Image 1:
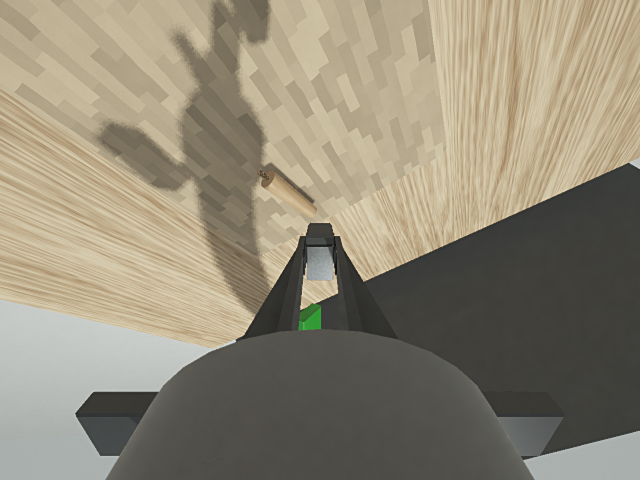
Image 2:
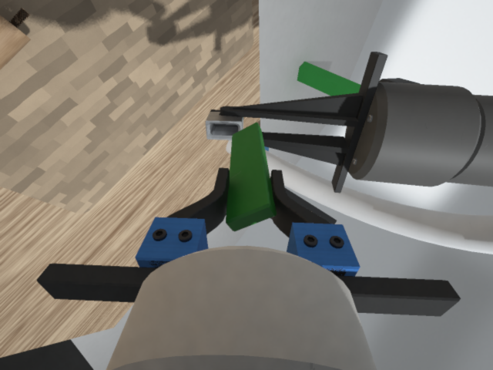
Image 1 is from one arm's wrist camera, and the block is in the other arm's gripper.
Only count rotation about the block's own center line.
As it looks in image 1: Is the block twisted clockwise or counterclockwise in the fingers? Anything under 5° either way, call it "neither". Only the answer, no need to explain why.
clockwise
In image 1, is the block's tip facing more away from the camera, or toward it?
toward
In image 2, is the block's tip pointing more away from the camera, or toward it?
away
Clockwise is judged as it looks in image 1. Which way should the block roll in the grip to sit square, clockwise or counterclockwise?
counterclockwise
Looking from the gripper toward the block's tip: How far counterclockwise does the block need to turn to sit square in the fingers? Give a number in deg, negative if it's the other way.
-30
